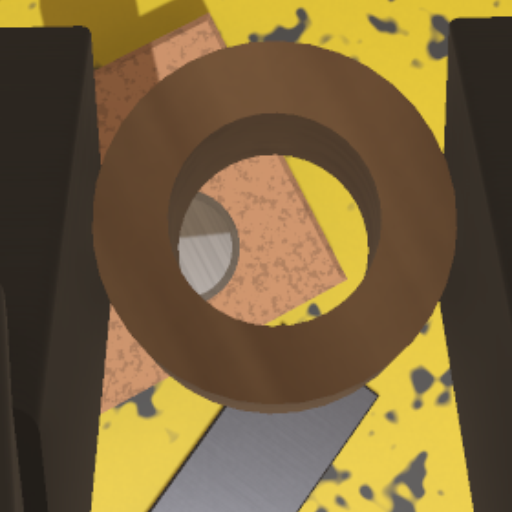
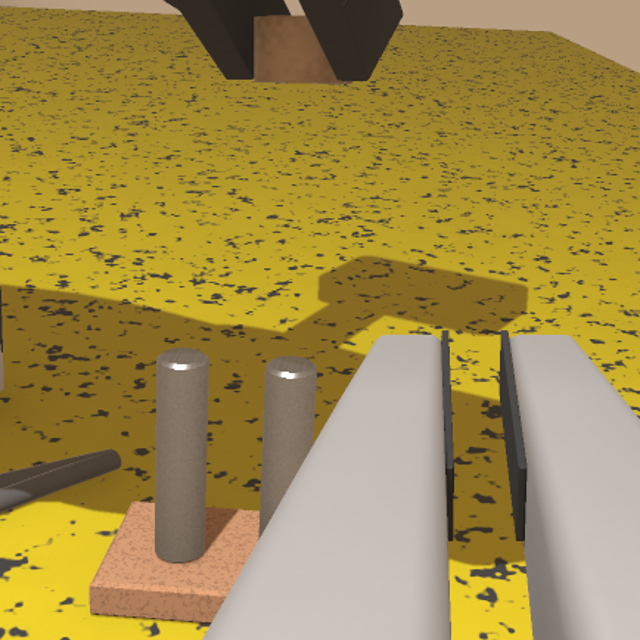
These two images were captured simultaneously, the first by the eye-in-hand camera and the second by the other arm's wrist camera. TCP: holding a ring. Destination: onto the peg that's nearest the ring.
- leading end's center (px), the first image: (273, 248)
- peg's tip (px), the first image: (182, 247)
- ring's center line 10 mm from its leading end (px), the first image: (274, 227)
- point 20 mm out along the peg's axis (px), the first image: (201, 247)
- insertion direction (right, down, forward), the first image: [-0.14, 0.13, 0.98]
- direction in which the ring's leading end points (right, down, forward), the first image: [0.00, 0.26, 0.97]
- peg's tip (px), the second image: (291, 364)
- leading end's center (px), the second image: (303, 83)
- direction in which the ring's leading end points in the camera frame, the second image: [-0.02, 0.99, 0.13]
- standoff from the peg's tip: 68.9 mm
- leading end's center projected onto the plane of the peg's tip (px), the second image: (291, 364)
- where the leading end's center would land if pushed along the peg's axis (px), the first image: (182, 247)

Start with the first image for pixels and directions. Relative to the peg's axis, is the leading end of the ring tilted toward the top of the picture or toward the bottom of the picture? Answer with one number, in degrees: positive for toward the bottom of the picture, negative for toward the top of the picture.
7

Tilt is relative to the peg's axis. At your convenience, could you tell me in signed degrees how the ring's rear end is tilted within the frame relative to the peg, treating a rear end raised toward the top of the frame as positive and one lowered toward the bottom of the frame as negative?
+7°

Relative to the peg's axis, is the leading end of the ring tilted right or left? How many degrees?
right, 8 deg

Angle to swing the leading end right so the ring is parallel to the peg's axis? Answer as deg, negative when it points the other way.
-8
